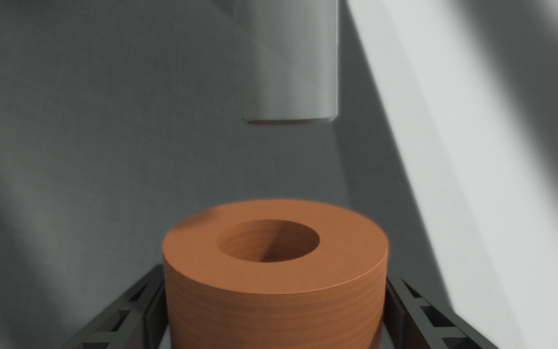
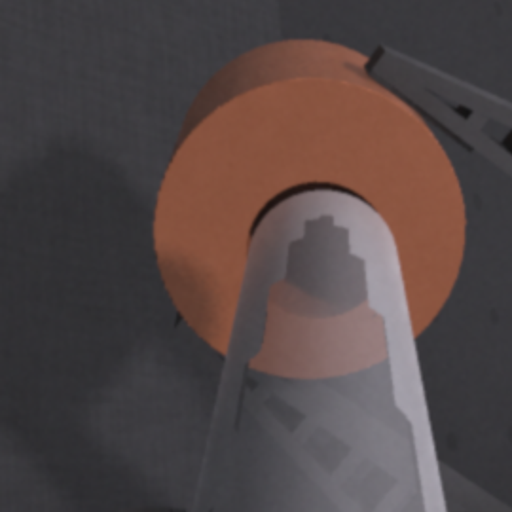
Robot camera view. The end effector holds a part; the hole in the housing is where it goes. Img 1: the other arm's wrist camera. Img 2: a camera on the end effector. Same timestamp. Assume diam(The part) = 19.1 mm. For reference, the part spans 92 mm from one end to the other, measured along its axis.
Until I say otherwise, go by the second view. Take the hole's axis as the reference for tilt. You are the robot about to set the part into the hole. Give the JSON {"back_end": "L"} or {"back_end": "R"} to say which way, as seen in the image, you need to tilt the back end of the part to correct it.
{"back_end": "R"}
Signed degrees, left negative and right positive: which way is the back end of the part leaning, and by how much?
-3°
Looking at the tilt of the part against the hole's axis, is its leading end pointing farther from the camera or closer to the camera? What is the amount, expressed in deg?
farther, 1 deg
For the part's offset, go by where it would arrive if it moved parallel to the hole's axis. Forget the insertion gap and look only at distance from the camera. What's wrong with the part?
Too close to the camera.
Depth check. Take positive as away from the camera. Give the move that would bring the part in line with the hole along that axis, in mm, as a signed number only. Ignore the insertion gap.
+5
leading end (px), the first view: (288, 121)
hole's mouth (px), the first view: (268, 238)
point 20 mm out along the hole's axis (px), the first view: (266, 140)
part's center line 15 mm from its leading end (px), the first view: (286, 41)
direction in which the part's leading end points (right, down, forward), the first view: [0.03, 0.98, 0.22]
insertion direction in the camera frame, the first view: [0.01, 0.97, 0.25]
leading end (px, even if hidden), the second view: (322, 261)
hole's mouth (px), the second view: (317, 251)
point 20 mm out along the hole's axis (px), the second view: (323, 293)
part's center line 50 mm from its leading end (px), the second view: (320, 420)
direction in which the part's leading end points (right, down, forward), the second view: [0.00, -0.27, 0.96]
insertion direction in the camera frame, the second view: [-0.04, -0.28, 0.96]
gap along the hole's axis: 23 mm
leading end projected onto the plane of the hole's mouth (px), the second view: (316, 215)
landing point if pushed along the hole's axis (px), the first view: (288, 231)
